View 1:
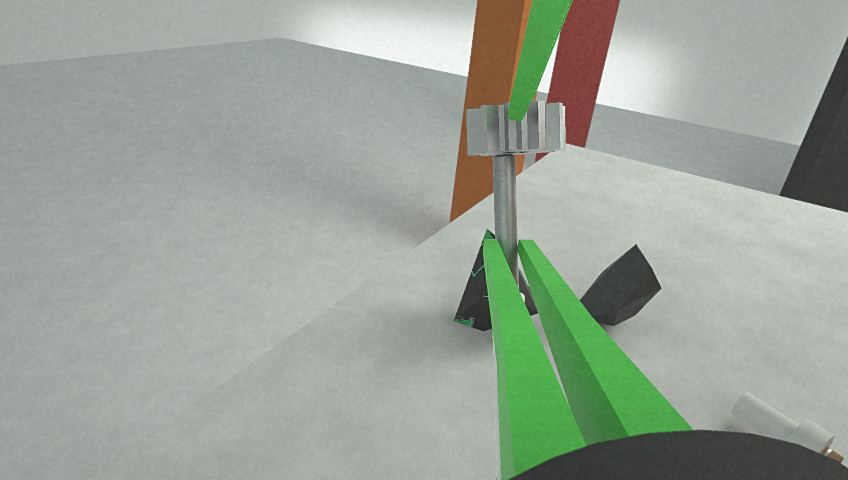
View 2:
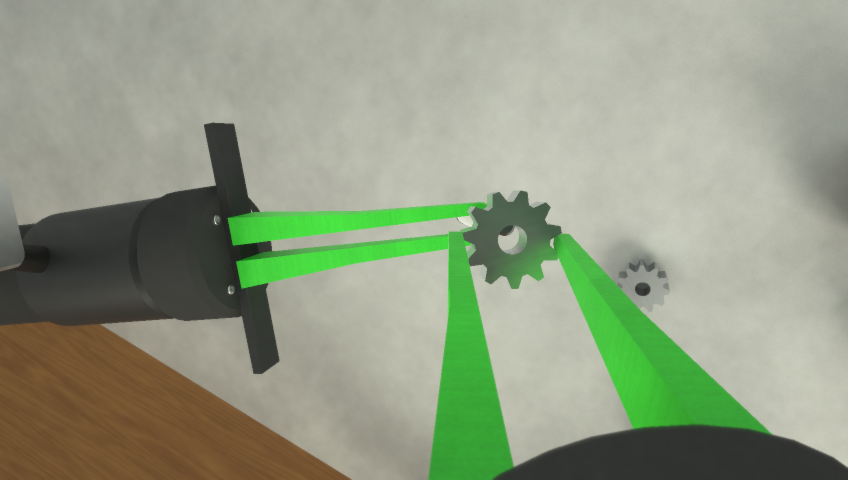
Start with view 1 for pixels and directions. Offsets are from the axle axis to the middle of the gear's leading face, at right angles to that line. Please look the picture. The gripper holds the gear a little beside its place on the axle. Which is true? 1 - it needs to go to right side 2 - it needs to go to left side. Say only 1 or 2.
2
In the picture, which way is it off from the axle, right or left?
right
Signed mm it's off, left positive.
-4 mm
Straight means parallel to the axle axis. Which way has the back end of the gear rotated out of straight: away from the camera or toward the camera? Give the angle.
Toward the camera, 1.7°
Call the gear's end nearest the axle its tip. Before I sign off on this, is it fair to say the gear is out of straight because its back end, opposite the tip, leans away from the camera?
No
